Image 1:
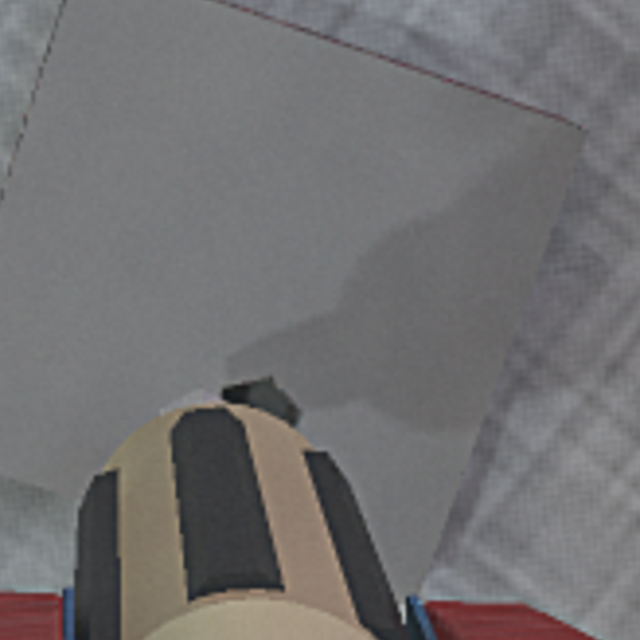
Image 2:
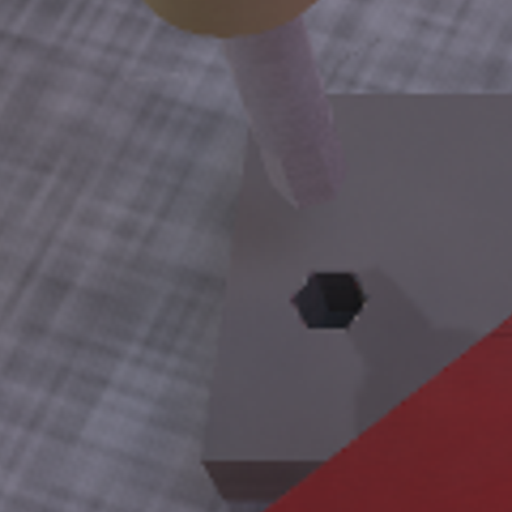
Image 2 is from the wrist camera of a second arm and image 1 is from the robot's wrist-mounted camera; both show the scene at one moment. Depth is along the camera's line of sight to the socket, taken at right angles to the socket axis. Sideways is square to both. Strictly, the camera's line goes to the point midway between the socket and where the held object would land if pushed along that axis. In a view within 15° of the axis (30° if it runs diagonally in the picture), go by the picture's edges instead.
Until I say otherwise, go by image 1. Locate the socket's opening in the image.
(254, 422)

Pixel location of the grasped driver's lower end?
(199, 433)

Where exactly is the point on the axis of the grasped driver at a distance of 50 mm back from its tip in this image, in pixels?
(223, 577)

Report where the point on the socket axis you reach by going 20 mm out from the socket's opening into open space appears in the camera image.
(269, 470)

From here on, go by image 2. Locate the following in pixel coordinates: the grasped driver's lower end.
(311, 180)

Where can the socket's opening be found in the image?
(329, 299)

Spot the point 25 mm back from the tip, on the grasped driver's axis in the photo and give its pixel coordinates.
(262, 30)

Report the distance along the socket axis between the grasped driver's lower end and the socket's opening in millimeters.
14.6 mm

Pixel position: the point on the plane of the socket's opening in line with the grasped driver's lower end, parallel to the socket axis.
(336, 252)

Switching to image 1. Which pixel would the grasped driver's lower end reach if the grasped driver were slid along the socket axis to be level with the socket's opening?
(192, 400)

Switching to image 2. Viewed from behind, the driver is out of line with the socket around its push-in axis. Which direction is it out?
Counterclockwise

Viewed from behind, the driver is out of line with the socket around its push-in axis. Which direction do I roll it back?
Clockwise

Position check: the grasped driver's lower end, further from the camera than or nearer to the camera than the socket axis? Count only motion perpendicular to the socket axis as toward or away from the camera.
further

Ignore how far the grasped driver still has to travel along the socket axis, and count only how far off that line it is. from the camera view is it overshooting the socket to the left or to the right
to the right
